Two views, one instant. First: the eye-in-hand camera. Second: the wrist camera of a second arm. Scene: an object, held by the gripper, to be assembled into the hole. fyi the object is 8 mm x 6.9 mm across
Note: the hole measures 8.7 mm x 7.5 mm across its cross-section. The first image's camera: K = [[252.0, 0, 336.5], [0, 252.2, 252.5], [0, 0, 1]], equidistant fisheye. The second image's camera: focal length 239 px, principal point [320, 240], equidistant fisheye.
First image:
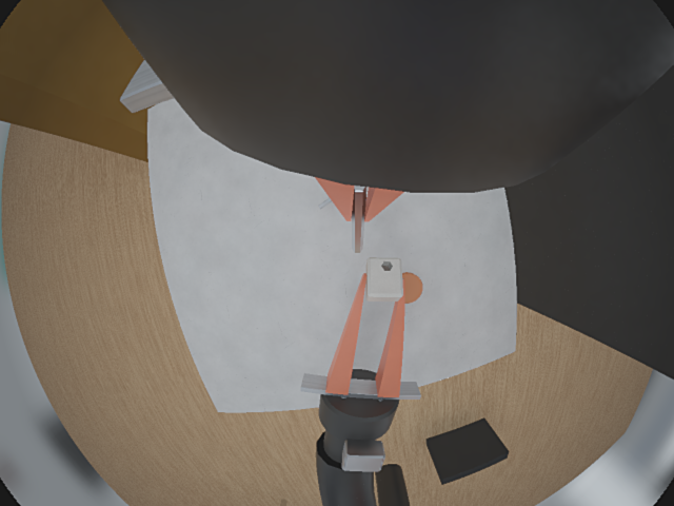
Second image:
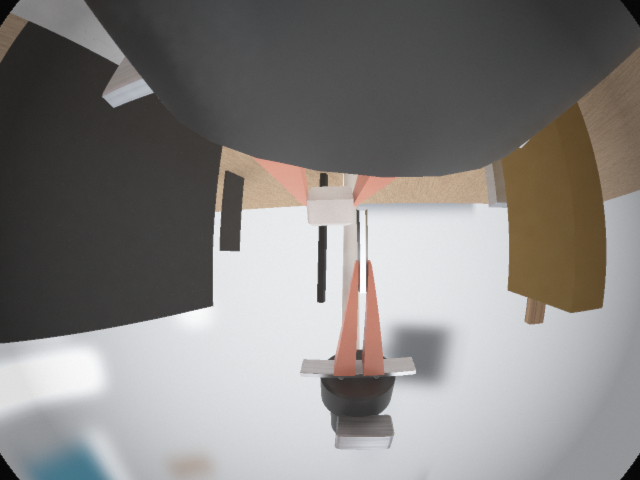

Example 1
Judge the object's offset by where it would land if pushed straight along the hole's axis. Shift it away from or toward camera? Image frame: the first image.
Toward

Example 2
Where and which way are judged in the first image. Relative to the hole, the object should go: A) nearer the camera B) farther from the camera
A

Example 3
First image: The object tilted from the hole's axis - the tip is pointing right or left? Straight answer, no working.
right

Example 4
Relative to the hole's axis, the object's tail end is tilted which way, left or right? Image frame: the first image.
left

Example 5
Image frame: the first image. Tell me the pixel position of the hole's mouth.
[387, 265]

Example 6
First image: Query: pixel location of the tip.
[357, 249]

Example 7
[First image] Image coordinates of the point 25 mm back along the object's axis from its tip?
[357, 232]

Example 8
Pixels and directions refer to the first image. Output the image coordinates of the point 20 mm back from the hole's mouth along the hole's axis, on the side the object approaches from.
[391, 255]

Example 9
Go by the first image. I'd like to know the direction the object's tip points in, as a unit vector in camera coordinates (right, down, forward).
[0.06, 0.41, 0.91]

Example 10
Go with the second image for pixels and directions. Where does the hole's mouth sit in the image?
[329, 213]

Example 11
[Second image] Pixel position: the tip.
[361, 208]

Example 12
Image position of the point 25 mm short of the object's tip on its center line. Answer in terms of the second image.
[362, 240]

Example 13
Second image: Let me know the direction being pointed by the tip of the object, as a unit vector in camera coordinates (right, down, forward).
[-0.09, -0.89, -0.44]

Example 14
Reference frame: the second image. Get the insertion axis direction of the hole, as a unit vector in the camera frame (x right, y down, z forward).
[-0.06, -0.89, -0.44]

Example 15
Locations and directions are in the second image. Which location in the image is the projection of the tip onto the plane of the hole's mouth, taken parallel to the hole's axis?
[361, 206]

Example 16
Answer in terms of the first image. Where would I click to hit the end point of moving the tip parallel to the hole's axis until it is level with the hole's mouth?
[357, 249]

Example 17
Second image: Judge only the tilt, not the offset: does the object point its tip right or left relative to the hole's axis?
left

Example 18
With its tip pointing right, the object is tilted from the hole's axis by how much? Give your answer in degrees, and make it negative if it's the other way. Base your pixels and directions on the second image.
-2

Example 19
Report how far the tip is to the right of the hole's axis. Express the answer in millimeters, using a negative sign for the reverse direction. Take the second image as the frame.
+21.8

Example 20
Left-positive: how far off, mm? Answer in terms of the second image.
-21.8 mm
